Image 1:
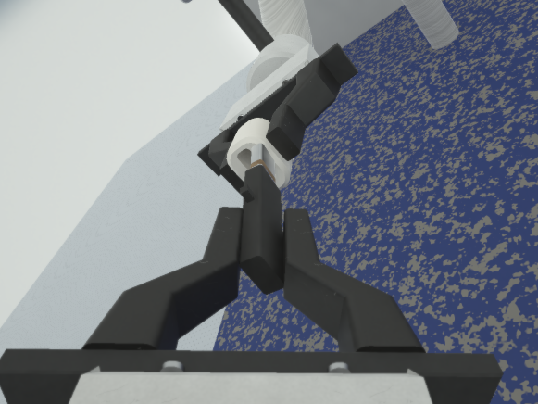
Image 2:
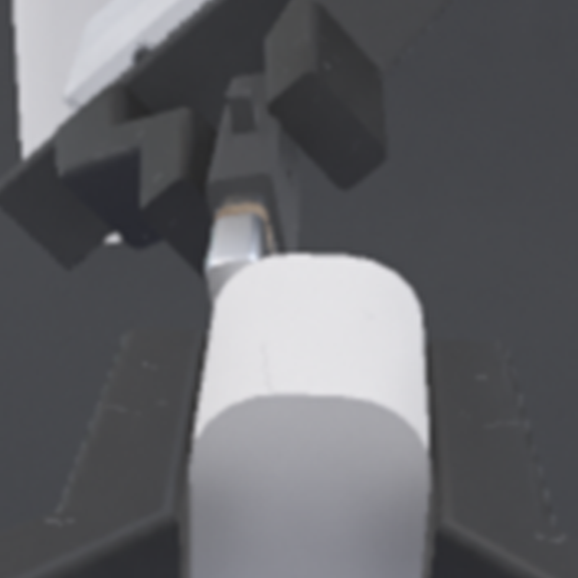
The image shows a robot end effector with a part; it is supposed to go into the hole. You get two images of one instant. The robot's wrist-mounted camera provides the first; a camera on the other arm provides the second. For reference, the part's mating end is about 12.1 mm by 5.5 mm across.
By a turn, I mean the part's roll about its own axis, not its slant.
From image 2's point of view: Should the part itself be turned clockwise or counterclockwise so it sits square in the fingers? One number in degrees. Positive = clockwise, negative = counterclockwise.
-31
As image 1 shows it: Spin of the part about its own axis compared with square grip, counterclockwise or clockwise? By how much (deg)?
31° counterclockwise
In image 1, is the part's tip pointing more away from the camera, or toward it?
Away
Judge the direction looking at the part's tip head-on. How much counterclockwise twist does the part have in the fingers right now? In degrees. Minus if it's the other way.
-31
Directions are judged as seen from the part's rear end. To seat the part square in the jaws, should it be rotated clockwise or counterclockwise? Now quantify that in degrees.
31° clockwise
